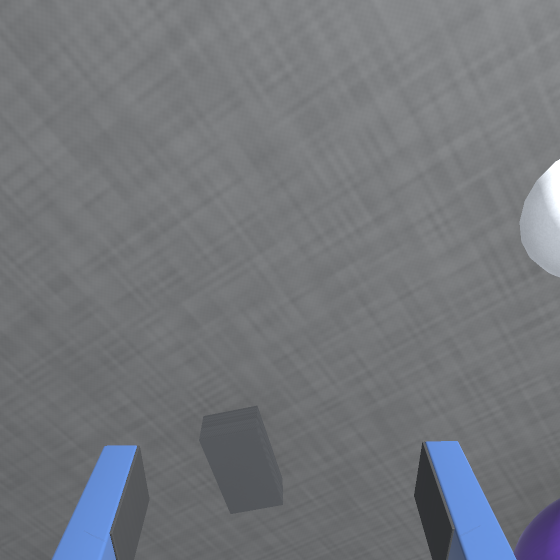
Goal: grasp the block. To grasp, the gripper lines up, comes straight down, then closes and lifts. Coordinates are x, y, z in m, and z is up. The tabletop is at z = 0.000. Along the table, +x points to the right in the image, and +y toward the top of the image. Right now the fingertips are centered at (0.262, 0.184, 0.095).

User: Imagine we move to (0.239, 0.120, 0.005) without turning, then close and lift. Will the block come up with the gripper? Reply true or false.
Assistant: true

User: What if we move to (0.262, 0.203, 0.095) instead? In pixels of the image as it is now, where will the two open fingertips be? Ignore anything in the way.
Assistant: (135, 412) and (427, 408)

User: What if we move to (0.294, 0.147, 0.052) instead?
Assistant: (277, 452) and (467, 450)

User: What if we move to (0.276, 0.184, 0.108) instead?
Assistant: (195, 516) and (493, 512)
